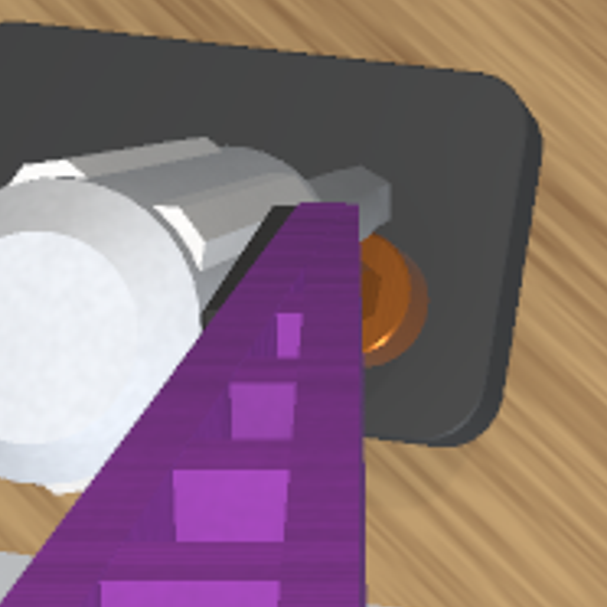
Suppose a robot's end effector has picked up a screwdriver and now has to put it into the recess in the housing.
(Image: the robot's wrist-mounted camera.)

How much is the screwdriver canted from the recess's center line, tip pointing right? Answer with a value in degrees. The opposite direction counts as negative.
-4

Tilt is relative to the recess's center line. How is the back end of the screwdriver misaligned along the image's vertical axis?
Tilted down

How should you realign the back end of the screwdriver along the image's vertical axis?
Tilt it up

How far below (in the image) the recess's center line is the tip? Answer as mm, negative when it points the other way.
-10.4

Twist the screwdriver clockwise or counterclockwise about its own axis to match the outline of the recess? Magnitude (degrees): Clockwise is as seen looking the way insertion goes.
Clockwise, 7°
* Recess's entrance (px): (346, 291)
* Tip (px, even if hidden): (359, 201)
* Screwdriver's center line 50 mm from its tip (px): (262, 241)
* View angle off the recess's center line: 17°
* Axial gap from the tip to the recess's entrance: 1.1 mm
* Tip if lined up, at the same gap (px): (344, 290)
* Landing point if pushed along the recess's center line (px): (362, 202)
